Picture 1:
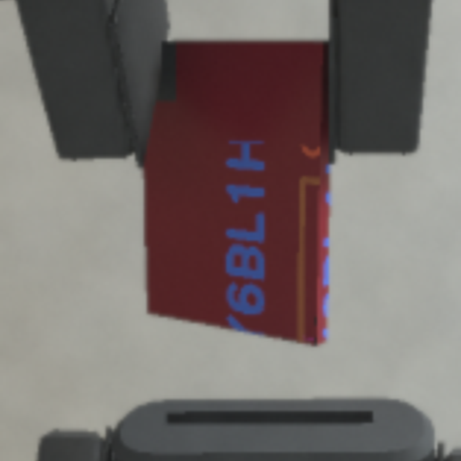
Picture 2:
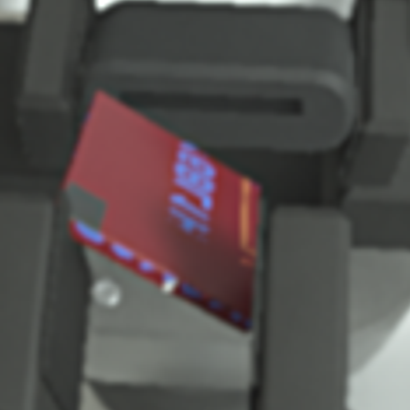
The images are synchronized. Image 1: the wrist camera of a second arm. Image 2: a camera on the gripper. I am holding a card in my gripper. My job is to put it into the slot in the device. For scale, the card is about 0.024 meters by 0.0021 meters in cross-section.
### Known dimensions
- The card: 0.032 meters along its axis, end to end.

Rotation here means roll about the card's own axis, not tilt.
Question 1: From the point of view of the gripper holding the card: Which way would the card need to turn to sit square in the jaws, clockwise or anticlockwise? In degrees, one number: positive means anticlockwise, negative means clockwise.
+31
